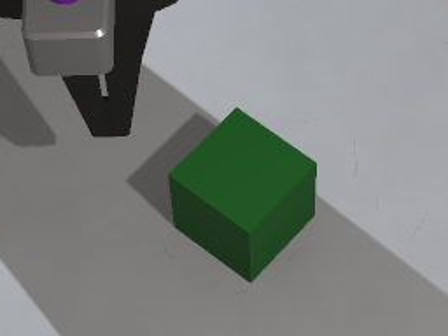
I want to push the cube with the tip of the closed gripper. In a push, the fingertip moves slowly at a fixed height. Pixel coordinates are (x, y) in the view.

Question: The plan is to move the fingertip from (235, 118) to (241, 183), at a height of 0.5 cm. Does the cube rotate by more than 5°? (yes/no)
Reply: no

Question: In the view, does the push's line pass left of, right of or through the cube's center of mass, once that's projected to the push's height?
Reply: Through it

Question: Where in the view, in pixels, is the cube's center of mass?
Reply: (243, 195)
